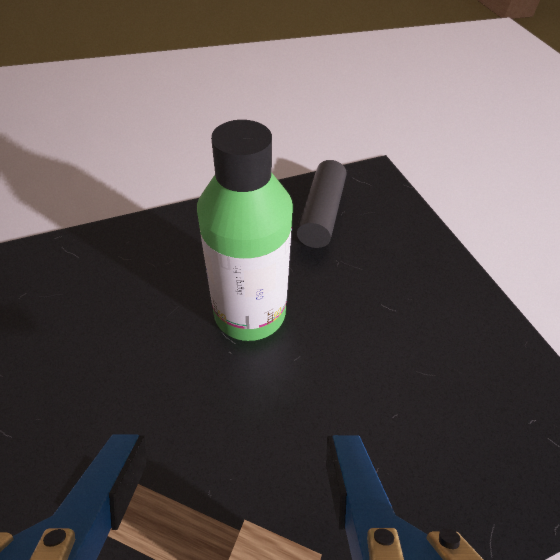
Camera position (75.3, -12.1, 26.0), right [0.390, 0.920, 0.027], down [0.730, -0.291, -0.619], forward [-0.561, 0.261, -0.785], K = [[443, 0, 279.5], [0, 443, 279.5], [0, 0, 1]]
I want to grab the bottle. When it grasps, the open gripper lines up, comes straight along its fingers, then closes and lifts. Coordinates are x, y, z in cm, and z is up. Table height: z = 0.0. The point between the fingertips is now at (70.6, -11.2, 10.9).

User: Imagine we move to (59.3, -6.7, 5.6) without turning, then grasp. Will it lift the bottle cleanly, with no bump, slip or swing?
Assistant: Yes.
